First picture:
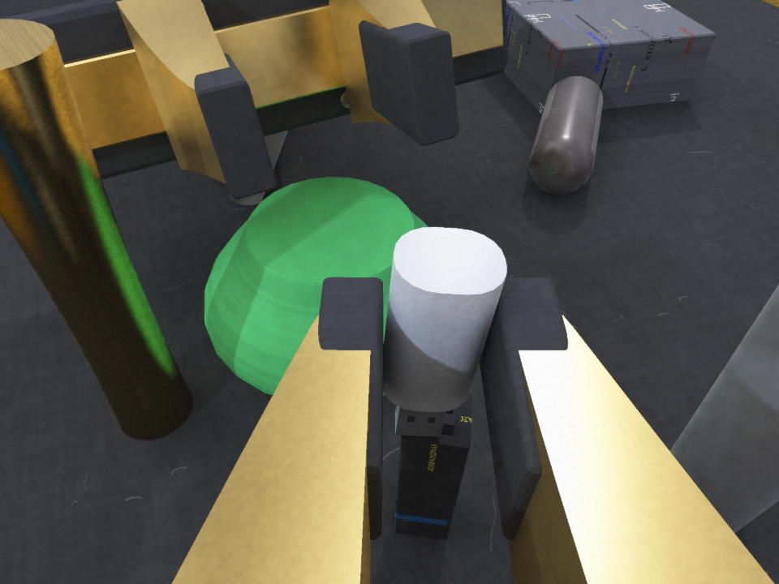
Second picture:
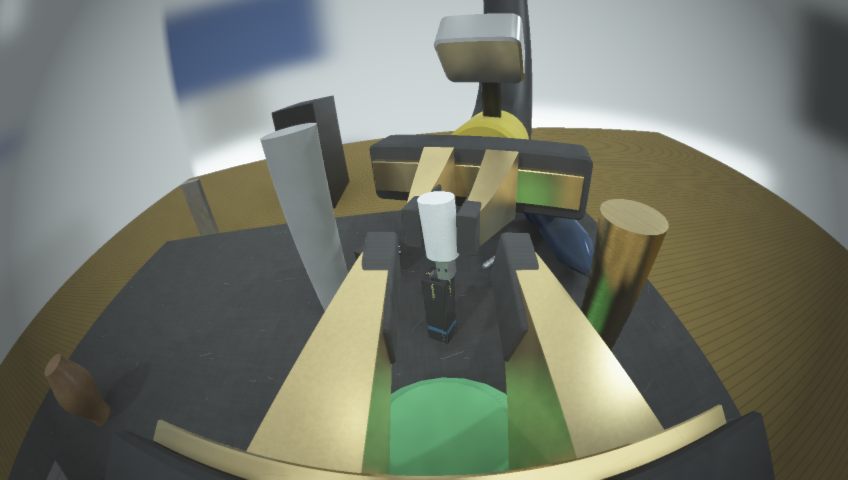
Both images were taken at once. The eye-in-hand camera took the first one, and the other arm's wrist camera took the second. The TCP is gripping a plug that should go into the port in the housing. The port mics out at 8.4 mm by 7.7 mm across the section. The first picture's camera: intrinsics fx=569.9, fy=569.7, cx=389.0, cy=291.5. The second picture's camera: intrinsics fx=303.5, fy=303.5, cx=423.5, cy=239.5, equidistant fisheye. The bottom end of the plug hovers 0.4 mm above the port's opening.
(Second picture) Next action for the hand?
Swing the plug's top 3° to the right, pivoting on its tip. Twist it 8° clockwise, as seen from its top. Shift the plug 4 mm to the left and 1 mm away from the viewer. Then guide it straight in.
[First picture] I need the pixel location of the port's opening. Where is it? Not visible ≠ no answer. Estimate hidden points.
(437,415)
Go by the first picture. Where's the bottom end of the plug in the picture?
(416,418)
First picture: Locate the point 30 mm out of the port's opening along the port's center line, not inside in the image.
(455,304)
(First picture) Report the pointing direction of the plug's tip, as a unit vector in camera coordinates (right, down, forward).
[-0.08, 0.69, 0.72]
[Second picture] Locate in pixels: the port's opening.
(437,275)
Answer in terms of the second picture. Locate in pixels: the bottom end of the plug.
(446,275)
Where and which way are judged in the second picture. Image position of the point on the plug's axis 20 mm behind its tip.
(441,239)
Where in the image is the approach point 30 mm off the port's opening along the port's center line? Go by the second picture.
(432,220)
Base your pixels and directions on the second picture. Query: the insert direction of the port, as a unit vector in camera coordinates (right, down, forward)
[0.10, 0.85, 0.52]
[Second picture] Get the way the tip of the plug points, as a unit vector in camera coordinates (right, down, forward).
[0.14, 0.85, 0.50]
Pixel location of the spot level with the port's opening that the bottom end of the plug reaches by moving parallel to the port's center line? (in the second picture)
(446,275)
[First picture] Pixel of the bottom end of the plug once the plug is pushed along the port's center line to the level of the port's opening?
(416,419)
